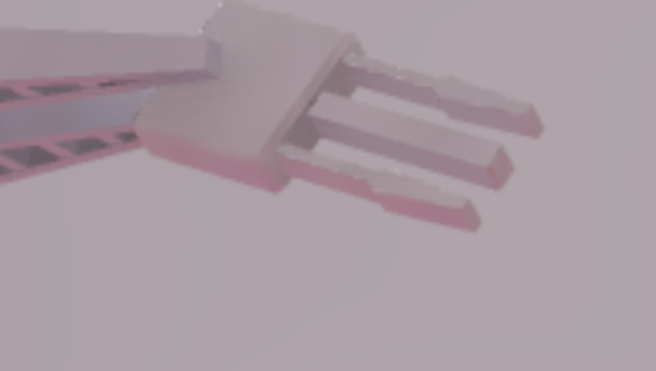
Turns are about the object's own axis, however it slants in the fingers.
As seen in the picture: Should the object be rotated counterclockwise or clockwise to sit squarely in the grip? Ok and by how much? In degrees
18 deg counterclockwise

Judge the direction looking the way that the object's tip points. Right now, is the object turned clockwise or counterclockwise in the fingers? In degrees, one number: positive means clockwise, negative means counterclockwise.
-18

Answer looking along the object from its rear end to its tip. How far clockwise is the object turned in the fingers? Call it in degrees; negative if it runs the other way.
-18
